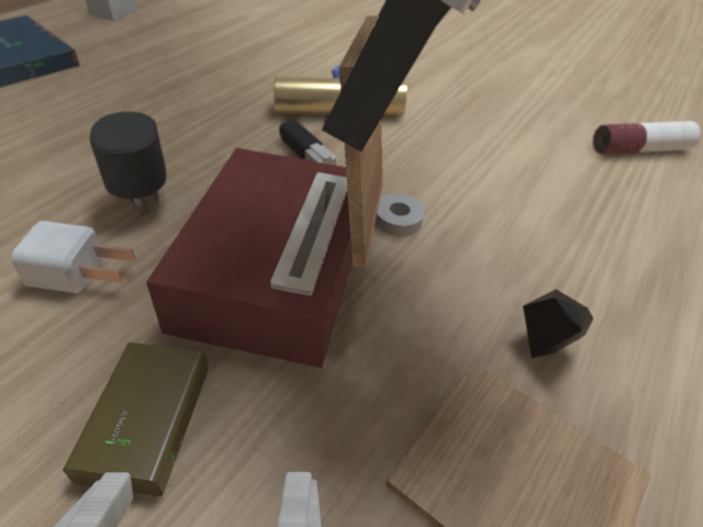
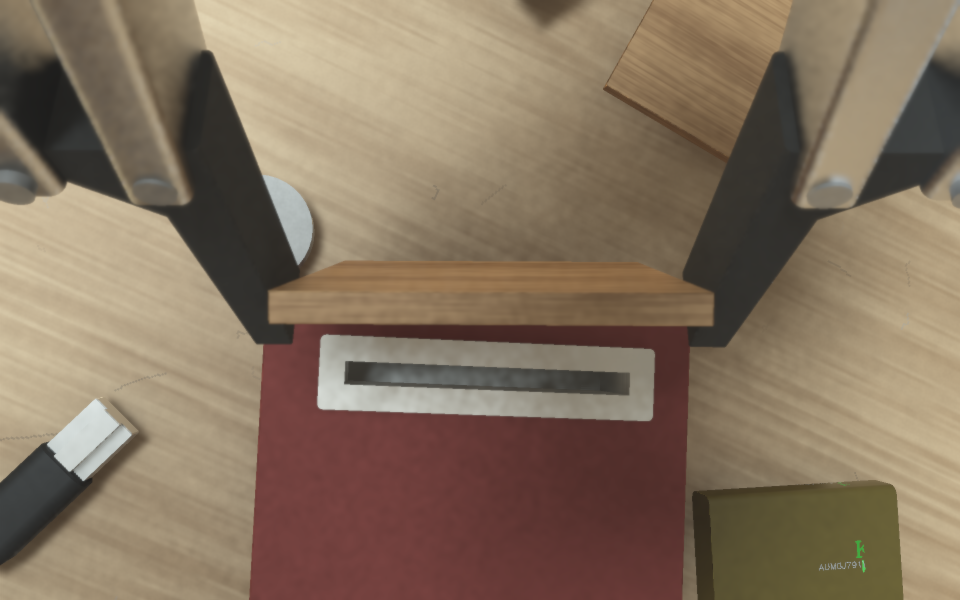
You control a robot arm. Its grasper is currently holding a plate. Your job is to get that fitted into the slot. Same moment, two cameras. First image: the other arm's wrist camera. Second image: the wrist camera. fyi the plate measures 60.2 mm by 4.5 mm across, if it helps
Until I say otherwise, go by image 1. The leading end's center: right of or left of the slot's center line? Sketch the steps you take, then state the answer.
Leading end at (369, 221), slot at (314, 224)
Gap along the axis ≈ 5.9 mm
Pushed straight in, it lands at (368, 232)
Its miss has a component of 53.9 px right
Scale that way ≈ 2.46 px/mm
Offset = 53.9 / 2.46 = 21.9 mm
Answer: Right
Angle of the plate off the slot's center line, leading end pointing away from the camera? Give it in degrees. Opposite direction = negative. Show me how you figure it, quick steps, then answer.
If it were straight, the plate would be seen about 50° from end-on
It's seen about 57° from end-on
Its back end leans 57 - 50 = 7° away from the camera, so its leading end points toward the camera
Answer: -7
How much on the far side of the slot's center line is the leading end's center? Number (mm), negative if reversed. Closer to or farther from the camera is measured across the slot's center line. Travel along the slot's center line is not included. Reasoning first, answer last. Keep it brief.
Leading end at (369, 221), slot at (314, 224)
Gap along the axis ≈ 5.9 mm
Pushed straight in, it lands at (368, 232)
Its miss has a component of 3.4 px toward the camera
Scale that way ≈ 1.63 px/mm
Offset = 3.4 / 1.63 = 2.1 mm
Answer: -2.1
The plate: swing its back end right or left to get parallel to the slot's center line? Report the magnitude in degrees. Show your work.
Leading end at (369, 221)
50 mm back along its center line: (364, 97)
If it were straight, that would be at (385, 106)
The difference has a component of 20.7 px left
At about 3.0 px/mm, that's 20.7 / 3.0 = 6.9 mm
Its back end leans asin(6.9 / 50) = 8° that way, so its leading end points right
Answer: 8° right
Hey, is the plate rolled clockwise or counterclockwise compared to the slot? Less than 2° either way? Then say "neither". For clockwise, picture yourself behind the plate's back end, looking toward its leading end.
Counterclockwise
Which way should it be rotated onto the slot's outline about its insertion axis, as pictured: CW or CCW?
CW
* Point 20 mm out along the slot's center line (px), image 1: (316, 184)
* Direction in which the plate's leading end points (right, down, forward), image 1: [0.06, 0.79, 0.61]
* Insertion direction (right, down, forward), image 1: [-0.08, 0.70, 0.71]
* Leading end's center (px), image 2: (490, 272)
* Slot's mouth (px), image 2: (489, 378)
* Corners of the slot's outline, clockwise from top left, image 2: (345, 360), (630, 372), (629, 395), (344, 384)
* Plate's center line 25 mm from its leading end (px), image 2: (490, 282)
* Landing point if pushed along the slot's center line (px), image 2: (487, 274)
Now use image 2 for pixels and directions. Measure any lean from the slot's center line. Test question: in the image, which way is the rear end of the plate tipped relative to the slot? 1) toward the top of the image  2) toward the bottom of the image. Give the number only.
2
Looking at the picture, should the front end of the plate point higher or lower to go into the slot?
lower
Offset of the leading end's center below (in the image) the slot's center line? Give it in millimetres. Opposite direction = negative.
-22.0
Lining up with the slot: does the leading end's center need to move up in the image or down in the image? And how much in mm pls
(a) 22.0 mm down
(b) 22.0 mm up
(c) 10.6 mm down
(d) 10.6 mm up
a
